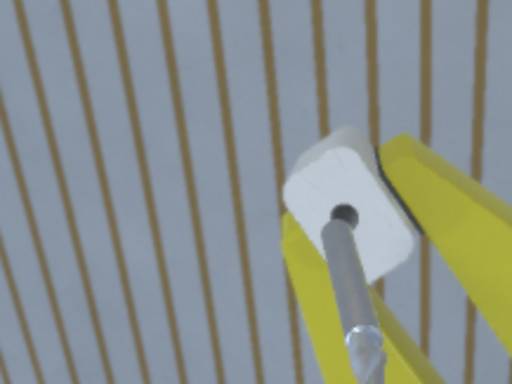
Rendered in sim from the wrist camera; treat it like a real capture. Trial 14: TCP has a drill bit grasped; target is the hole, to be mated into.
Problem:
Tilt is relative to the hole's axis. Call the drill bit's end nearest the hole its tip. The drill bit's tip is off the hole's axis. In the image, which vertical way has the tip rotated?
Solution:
Up
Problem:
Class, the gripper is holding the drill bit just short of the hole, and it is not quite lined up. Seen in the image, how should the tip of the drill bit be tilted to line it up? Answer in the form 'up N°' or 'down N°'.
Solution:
down 12°
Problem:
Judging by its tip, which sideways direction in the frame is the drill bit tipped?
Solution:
Left
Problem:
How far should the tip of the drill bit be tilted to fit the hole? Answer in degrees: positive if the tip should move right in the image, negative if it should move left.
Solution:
+10°
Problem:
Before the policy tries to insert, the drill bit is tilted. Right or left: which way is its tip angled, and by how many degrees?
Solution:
Left, 10 degrees
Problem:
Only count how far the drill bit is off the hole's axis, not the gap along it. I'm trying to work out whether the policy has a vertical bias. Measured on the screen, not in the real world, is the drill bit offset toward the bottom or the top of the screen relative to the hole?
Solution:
Top
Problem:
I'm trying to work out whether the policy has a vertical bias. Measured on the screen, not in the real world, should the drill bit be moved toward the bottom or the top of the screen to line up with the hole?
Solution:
Bottom
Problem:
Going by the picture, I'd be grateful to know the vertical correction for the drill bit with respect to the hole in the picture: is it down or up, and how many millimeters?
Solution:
Down, 4.4 mm
